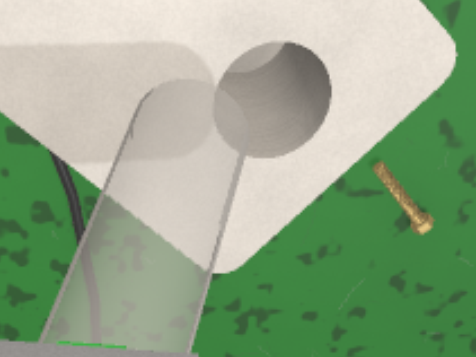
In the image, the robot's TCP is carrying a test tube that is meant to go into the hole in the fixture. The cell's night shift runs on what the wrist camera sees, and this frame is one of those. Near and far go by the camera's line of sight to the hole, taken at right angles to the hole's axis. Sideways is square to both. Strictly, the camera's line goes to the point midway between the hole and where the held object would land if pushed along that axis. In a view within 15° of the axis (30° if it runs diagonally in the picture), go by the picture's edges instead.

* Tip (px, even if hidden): (190, 131)
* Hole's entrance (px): (271, 102)
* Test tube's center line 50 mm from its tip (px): (136, 286)
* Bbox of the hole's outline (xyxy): [213, 41, 331, 158]
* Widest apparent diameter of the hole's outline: 126 px
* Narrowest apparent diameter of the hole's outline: 108 px
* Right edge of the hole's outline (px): (330, 81)
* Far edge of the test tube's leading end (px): (205, 175)
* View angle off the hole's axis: 24 deg
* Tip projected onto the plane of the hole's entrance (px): (187, 111)
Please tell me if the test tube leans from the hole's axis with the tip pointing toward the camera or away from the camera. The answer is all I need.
Toward
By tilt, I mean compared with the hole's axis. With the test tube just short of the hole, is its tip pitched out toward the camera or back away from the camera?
Out toward the camera
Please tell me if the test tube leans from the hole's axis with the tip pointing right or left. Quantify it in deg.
Right, 18 deg
